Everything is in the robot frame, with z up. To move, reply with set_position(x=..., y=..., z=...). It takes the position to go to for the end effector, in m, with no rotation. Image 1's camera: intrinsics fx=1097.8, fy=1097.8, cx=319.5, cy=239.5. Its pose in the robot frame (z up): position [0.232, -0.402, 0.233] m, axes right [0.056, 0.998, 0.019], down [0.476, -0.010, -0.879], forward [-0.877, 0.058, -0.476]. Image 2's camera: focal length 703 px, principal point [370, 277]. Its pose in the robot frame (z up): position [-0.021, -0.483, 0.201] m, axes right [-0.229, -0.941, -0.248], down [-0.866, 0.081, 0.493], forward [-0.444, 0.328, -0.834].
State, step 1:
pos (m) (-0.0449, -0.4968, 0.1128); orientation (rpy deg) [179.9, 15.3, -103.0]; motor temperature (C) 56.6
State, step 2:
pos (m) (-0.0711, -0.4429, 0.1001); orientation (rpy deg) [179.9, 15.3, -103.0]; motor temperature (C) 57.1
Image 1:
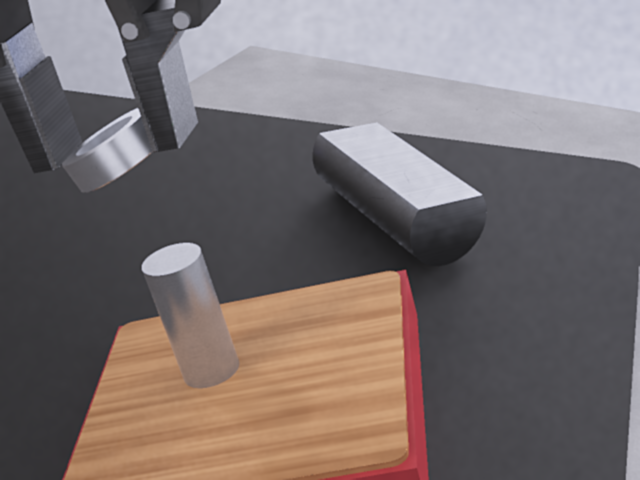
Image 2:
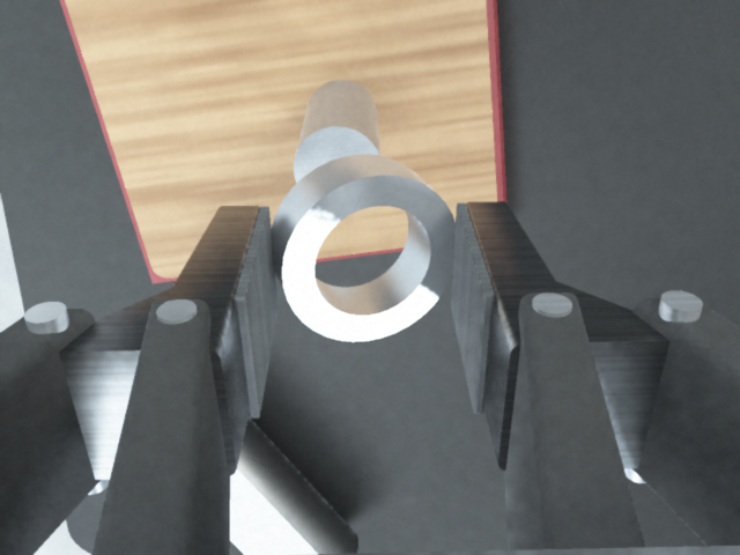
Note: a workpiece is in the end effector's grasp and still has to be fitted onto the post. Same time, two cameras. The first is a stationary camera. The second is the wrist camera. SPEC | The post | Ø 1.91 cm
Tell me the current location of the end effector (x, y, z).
(-0.0711, -0.4429, 0.1001)
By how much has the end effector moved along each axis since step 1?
(-0.0262, 0.0539, -0.0127)
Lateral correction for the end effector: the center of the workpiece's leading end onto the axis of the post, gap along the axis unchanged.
set_position(x=-0.0702, y=-0.4393, z=0.1011)
